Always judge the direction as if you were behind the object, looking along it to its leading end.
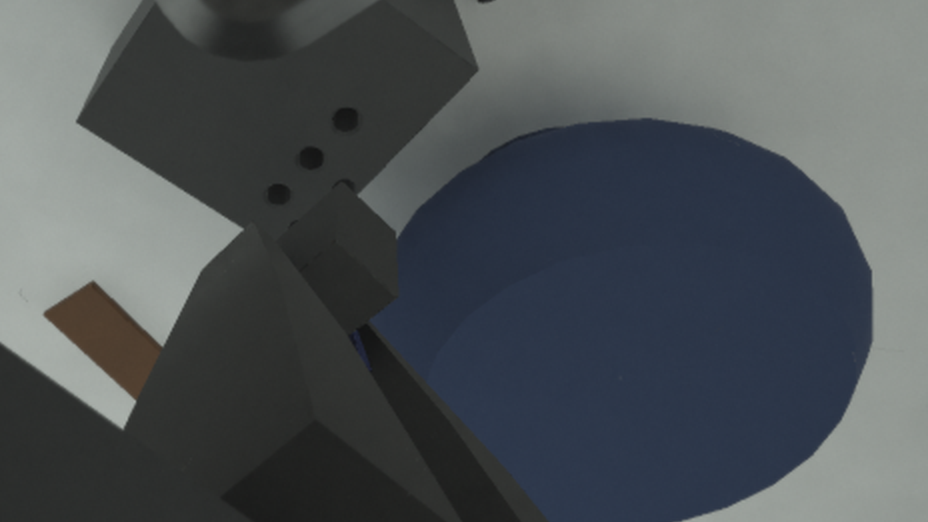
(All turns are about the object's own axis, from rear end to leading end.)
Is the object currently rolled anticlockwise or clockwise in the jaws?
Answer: anticlockwise
